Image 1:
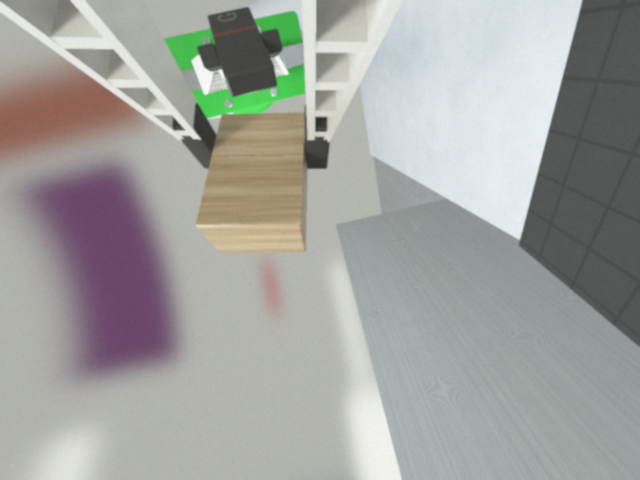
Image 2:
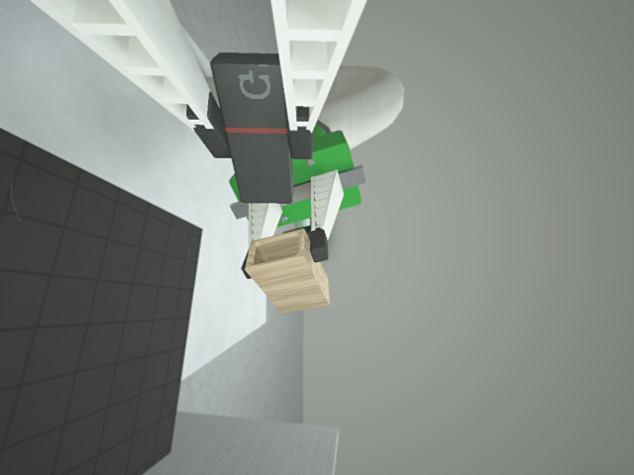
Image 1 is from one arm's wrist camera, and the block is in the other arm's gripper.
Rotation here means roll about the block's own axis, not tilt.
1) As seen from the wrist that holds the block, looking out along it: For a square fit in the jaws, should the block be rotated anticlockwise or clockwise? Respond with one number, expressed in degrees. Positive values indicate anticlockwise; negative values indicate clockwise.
0

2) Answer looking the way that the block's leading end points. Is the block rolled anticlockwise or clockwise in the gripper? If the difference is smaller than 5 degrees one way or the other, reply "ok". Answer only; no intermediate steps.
ok
